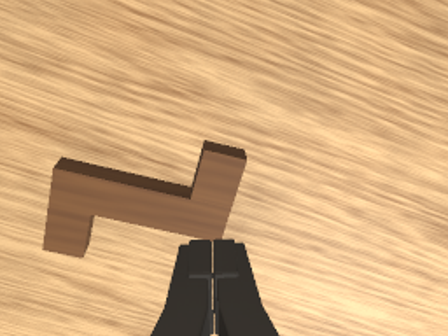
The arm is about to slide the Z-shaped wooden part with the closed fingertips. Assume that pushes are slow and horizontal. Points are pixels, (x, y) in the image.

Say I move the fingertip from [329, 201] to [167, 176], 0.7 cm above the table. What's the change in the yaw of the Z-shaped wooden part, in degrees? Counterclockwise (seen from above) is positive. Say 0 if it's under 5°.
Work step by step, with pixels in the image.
In the image, it goes mostly left.
The center of mass is at [142, 200].
The push's line passes above the center of mass.
Pushing left, above the center of mass, turns it counterclockwise.
Answer: 20
